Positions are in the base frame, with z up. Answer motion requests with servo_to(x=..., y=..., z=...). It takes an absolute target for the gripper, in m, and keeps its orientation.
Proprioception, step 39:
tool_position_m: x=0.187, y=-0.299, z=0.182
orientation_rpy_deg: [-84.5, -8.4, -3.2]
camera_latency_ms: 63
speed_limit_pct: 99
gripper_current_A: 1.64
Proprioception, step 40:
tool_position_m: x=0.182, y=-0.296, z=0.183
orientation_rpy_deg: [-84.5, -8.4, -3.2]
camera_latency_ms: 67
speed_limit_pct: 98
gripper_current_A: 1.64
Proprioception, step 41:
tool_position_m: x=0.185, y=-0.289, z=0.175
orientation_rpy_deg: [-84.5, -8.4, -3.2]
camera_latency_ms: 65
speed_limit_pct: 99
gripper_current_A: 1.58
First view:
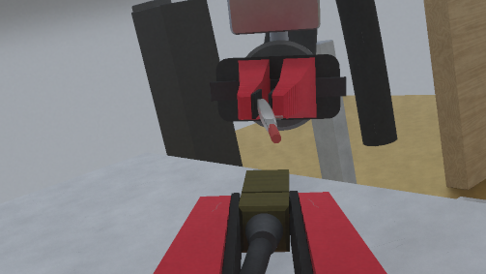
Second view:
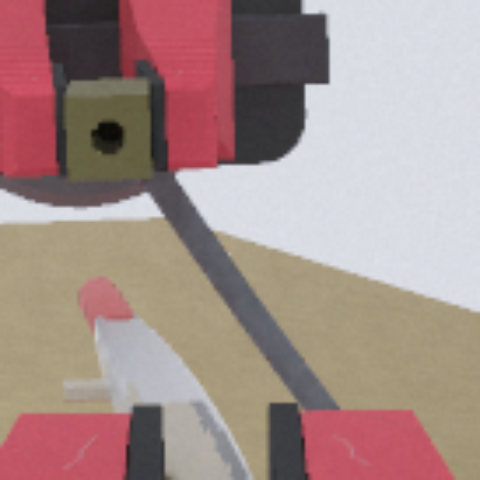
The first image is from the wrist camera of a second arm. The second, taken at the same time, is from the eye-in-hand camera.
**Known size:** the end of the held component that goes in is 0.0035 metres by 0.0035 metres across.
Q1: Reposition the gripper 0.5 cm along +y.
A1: servo_to(x=0.185, y=-0.284, z=0.175)

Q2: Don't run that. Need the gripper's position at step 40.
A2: x=0.182, y=-0.296, z=0.183
